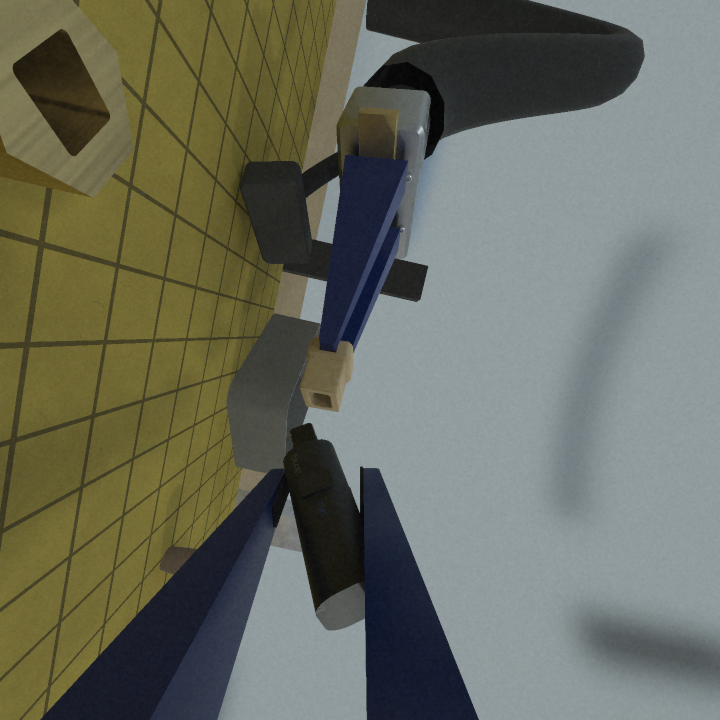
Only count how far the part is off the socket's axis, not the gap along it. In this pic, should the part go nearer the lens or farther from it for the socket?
Farther
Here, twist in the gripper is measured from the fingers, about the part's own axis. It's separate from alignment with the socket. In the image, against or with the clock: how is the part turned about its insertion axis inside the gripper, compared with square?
against the clock
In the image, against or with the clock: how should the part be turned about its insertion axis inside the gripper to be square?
with the clock
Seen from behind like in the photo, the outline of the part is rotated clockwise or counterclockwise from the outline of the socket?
counterclockwise
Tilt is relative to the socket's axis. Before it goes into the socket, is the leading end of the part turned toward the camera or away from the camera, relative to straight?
away
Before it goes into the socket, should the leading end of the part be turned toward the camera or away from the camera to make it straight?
toward
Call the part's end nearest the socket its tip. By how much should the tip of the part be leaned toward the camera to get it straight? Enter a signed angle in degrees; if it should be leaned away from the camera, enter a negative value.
30°
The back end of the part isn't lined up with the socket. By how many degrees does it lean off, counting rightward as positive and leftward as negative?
+24°
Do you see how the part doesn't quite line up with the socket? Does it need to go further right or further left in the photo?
It needs to go further right.
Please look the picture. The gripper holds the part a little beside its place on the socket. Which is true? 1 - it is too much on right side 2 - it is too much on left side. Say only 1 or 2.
2
